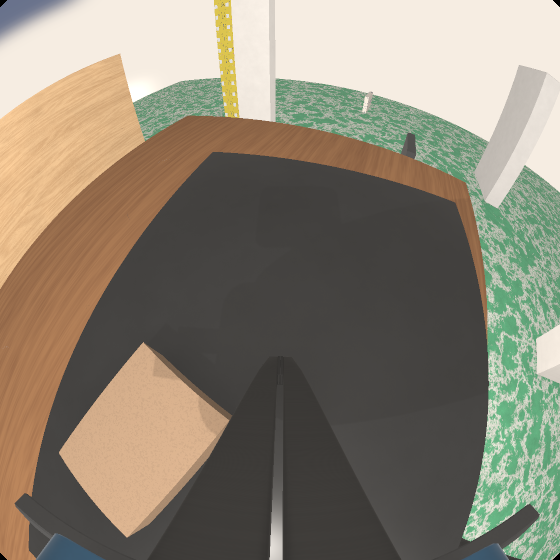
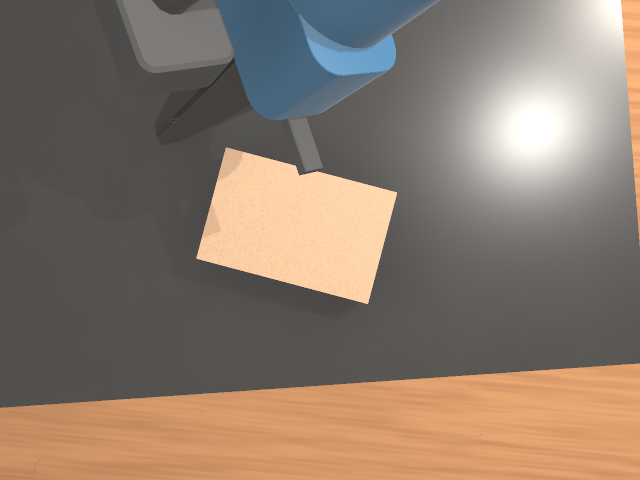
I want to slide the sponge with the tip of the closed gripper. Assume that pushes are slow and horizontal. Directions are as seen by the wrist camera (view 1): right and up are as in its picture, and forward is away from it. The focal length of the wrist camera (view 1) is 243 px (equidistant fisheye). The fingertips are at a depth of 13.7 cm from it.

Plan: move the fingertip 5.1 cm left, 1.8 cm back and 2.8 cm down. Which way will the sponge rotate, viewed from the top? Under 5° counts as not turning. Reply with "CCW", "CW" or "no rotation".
no rotation

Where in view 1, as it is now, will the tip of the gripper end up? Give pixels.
[191, 410]

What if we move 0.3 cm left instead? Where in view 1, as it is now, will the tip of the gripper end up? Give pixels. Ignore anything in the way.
[276, 360]

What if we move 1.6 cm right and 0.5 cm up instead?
[307, 352]
